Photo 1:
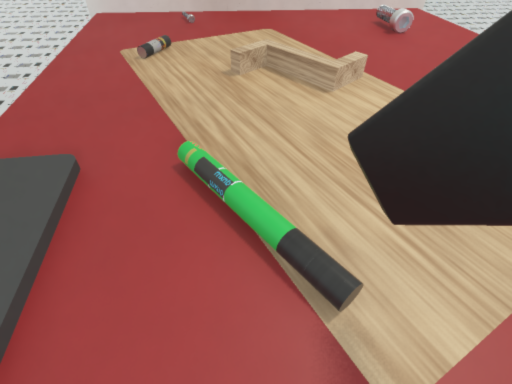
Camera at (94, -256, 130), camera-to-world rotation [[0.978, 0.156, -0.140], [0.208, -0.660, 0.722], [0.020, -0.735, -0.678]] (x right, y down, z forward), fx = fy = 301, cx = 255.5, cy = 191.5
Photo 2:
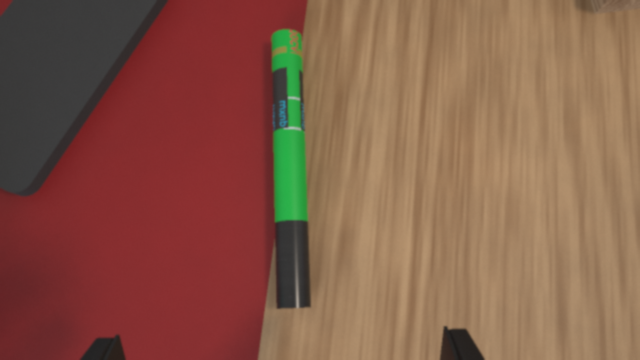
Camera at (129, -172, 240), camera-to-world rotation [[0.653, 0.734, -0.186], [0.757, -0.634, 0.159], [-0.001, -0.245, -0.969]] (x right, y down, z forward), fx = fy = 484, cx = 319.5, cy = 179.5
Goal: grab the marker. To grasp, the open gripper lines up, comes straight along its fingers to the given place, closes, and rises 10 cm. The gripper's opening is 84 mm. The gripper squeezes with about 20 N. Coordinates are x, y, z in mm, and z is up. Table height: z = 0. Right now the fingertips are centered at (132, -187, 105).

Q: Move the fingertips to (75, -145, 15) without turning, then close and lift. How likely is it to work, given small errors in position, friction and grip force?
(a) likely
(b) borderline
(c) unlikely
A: b
